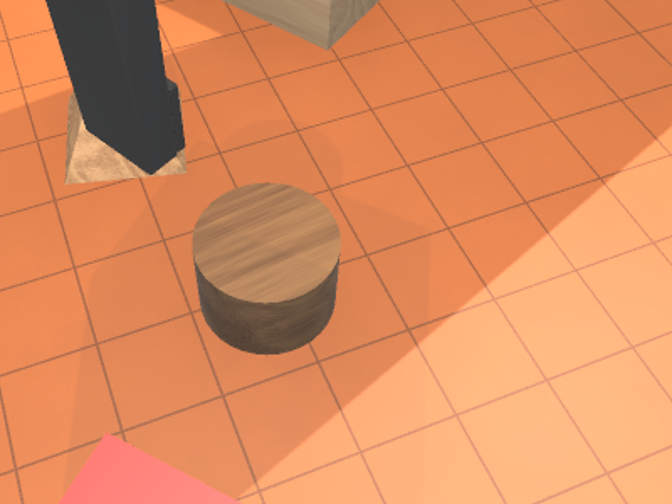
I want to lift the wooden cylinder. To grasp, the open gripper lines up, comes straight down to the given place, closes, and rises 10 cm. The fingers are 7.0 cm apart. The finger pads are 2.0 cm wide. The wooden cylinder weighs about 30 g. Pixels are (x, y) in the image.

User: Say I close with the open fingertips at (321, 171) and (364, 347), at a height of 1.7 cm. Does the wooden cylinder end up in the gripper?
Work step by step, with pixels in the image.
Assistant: Way in: clear.
The fingers overlap it by 1.4 cm from their tips.
They meet a corner or a slope.
That's too steep for friction to hold.
Answer: No.
